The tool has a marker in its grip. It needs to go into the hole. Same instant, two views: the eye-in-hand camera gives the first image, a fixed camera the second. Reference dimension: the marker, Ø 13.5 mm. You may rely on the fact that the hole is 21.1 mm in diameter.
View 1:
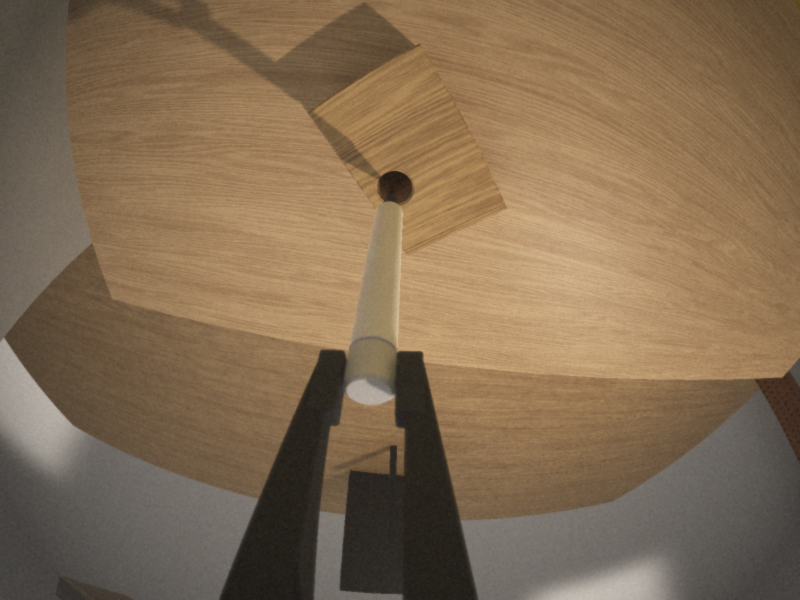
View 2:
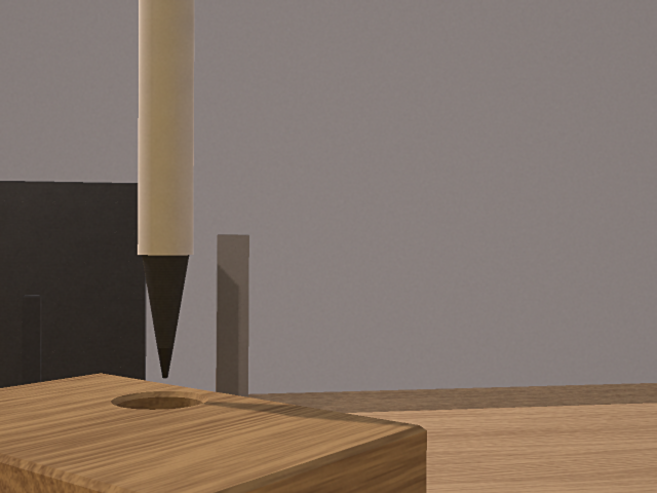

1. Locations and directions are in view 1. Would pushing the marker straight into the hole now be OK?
Yes. It's lined up and straight, so guide it straight in.
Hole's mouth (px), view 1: (394, 188)
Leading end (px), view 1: (392, 191)
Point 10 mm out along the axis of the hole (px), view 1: (393, 194)
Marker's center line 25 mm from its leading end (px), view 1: (389, 209)
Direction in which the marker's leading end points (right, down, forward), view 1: [0.00, -0.61, 0.79]
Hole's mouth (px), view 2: (160, 399)
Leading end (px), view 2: (165, 377)
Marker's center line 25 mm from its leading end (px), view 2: (165, 276)
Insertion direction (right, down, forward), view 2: [-0.01, 1.00, 0.01]
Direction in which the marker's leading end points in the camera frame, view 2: [-0.01, 1.00, 0.01]
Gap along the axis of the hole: 5 mm
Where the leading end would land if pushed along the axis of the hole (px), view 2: (165, 399)
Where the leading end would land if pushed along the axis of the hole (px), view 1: (392, 188)

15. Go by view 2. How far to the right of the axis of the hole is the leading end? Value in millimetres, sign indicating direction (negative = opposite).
1

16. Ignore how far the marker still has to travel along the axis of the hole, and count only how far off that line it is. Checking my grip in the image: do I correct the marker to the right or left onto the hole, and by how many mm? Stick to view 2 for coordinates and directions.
Left, 1 mm
